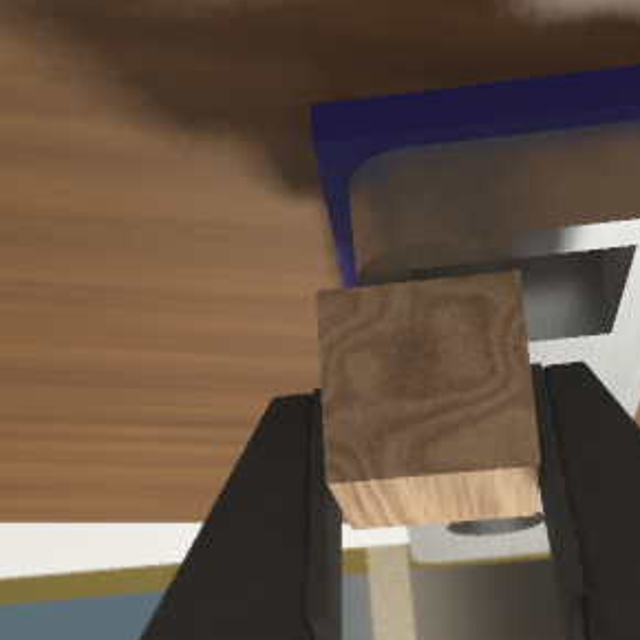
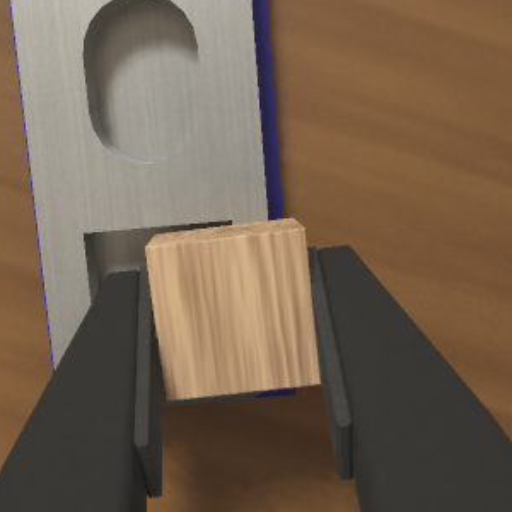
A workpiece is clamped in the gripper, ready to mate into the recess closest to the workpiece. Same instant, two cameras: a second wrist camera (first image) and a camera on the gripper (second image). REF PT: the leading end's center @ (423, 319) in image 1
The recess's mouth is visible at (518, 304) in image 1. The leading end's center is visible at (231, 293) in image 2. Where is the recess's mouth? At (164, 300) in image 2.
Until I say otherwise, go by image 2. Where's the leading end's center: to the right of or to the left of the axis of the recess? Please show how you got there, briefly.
Leading end at (231, 293), recess at (164, 300)
Gap along the axis ≈ 0.5 mm
Pushed straight in, it lands at (231, 293)
Its miss has a component of 67.4 px right
Scale that way ≈ 6.43 px/mm
Offset = 67.4 / 6.43 = 10.5 mm
Answer: right
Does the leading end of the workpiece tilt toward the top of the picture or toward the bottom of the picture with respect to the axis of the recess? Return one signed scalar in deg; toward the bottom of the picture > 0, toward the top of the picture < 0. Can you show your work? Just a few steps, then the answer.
Leading end at (231, 293)
20 mm back along its center line: (233, 315)
If it were straight, that would be at (230, 317)
The difference has a component of 1.9 px toward the top of the picture
At about 7.38 px/mm, that's 1.9 / 7.38 = 0.3 mm
Its rear end leans asin(0.3 / 20) = 1° that way, so its leading end points toward the bottom of the picture
Answer: 1
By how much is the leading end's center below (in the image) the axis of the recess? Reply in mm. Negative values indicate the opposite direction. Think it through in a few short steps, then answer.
Leading end at (231, 293), recess at (164, 300)
Gap along the axis ≈ 0.5 mm
Pushed straight in, it lands at (231, 293)
Its miss has a component of 7.9 px toward the top of the picture
Scale that way ≈ 6.35 px/mm
Offset = 7.9 / 6.35 = 1.2 mm
Answer: -1.2
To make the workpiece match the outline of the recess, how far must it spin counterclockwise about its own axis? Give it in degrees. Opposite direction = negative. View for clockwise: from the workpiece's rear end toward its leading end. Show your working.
Across its leading end, its midline runs from (163, 301) to (299, 285)
Matched to the recess, that would run from (163, 299) to (299, 288)
So it's rolled about 2° counterclockwise
Answer: -2
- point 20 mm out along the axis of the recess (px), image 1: (541, 477)
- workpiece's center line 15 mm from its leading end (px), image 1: (434, 448)
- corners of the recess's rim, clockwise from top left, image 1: (409, 269), (637, 244), (611, 333), (418, 354)
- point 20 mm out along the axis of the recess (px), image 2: (152, 324)
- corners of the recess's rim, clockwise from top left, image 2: (83, 233), (231, 220), (243, 366), (98, 377)
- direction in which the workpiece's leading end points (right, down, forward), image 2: [0.05, -0.16, 0.99]
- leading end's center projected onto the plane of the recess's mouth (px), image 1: (423, 315)
